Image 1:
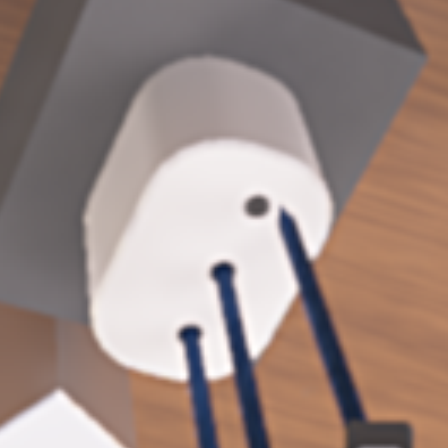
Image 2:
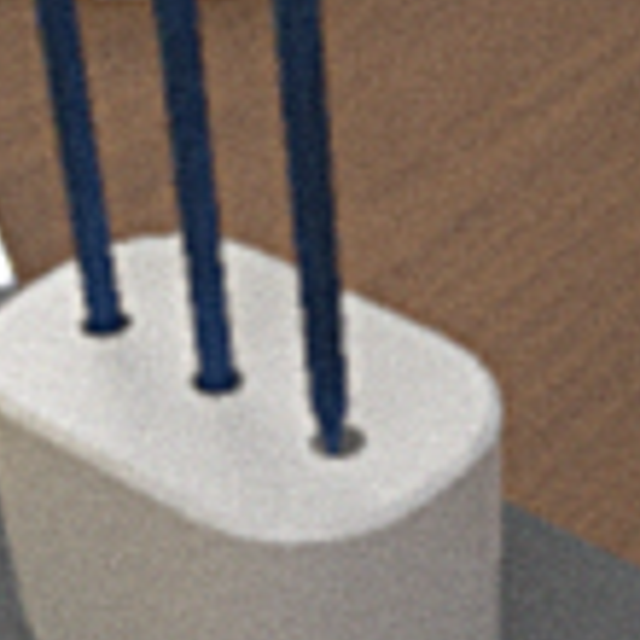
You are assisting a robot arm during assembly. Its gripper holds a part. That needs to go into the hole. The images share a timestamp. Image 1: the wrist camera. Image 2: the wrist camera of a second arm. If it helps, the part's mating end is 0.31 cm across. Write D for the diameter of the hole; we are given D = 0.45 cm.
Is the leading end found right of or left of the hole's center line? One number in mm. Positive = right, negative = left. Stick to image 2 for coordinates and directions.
-0.4
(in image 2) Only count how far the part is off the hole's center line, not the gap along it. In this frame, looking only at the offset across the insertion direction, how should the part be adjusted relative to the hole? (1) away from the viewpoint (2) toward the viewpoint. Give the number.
1
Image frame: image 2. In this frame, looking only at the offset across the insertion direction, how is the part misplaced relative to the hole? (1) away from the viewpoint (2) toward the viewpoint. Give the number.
2
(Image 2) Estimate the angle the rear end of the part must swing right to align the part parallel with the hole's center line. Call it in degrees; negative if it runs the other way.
1
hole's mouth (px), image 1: [257, 206]
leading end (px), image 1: [280, 205]
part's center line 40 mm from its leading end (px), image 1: [340, 378]
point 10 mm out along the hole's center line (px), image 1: [267, 244]
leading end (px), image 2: [333, 456]
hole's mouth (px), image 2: [337, 441]
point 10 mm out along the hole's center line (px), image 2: [331, 328]
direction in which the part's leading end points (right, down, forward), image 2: [0.02, 0.67, 0.74]
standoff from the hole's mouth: 1.2 mm
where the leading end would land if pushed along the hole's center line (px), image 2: [334, 469]
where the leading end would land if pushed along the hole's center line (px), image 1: [279, 201]
